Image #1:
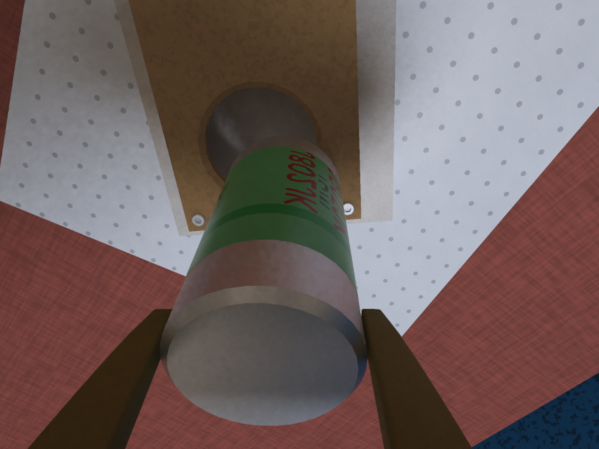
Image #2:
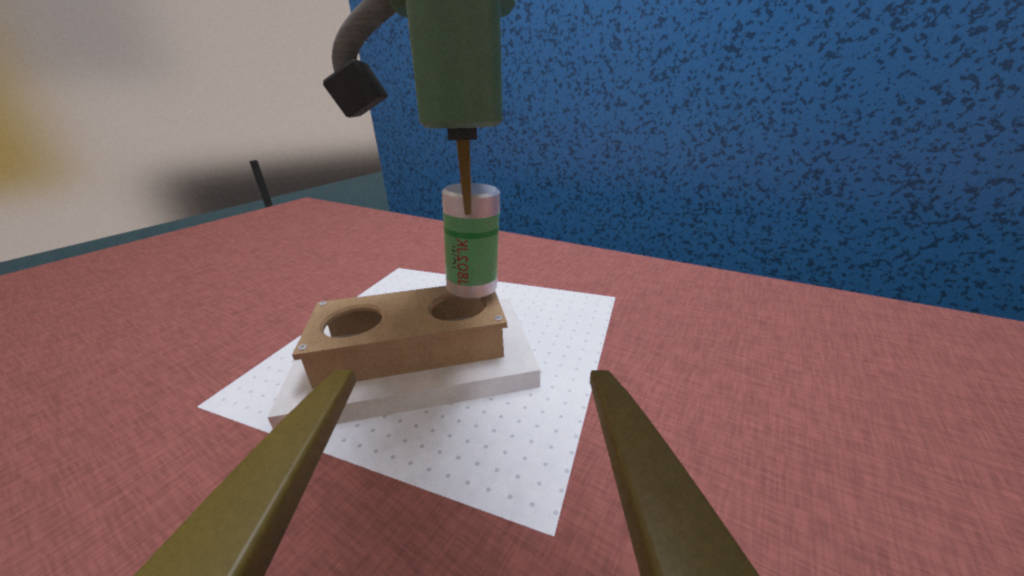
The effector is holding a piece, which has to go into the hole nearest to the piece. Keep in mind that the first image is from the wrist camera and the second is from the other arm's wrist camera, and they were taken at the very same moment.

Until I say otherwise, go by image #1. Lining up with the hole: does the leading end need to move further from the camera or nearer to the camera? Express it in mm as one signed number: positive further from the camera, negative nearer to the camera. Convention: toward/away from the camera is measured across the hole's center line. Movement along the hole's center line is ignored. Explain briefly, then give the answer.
Image #1: leading end at (284, 187), hole at (260, 147)
Image #2: leading end at (471, 287), hole at (457, 304)
Let g be the gap along the axis, d the offset away from image #1's camera, and s the offset to the right in image #1
s ≈ 12.4 mm
In image #1 it looks 9.7 mm out along the axis: 0.3 g + 0.94 d - 0.13 s = 9.7
In image #2 it looks 12.1 mm out along the axis: 0.87 g - 0.17 d + 0.47 s = 12.1
Solving: g = 9.0 mm, d = 9.2 mm
=> -9.2

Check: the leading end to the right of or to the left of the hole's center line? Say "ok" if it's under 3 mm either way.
Right

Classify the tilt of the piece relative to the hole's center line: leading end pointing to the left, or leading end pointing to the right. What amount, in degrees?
Left, 2 deg

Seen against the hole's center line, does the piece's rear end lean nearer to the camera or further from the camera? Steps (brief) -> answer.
If it were straight, the piece would be seen about 22° from end-on
It's seen about 27° from end-on
Its rear end leans 27 - 22 = 5° further from the camera, so its leading end points nearer to the camera
=> Further
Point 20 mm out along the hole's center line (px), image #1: (252, 164)
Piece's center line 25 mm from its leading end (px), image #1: (280, 223)
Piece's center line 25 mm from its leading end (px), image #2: (471, 258)
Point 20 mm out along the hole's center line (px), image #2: (454, 282)
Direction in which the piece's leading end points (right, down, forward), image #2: [-0.04, 0.89, 0.45]
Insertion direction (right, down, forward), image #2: [0.05, 0.88, 0.47]
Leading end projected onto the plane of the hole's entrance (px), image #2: (472, 297)
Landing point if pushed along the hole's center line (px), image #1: (285, 178)
